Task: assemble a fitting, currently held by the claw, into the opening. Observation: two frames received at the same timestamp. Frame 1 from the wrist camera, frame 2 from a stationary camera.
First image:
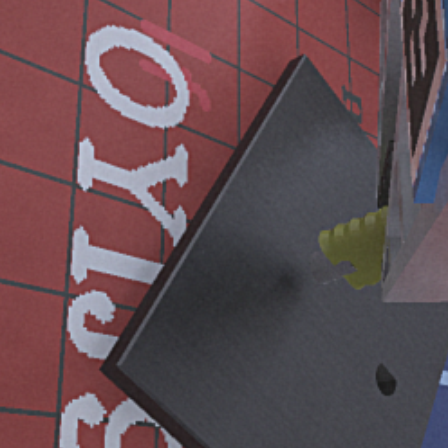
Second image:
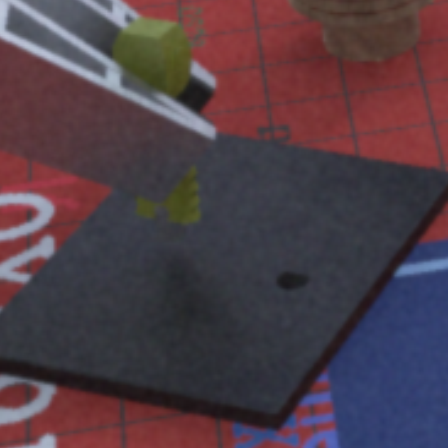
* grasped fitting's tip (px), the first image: (319,268)
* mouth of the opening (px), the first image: (386,379)
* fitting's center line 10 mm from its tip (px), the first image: (367,250)
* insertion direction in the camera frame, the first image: [-0.74, 0.25, 0.62]
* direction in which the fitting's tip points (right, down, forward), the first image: [-0.78, 0.31, 0.54]
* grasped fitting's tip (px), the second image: (171,235)
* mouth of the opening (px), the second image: (292,279)
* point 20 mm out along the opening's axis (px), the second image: (278,189)
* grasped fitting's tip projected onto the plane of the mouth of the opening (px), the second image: (173,248)
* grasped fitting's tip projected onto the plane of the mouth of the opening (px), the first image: (306,272)
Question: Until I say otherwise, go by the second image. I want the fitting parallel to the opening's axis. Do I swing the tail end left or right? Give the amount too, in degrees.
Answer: left, 4°
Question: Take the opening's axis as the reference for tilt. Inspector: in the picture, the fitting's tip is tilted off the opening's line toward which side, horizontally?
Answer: Left
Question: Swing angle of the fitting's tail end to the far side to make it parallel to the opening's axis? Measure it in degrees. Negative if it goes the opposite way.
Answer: -5
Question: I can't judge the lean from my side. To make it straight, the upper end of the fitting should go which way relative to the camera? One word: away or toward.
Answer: toward
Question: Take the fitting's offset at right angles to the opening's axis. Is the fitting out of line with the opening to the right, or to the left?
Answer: left
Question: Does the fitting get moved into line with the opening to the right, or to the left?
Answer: right
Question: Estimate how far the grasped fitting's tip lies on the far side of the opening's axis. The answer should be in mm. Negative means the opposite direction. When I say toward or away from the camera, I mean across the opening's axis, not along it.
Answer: 17
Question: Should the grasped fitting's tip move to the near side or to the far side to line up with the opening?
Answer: near side
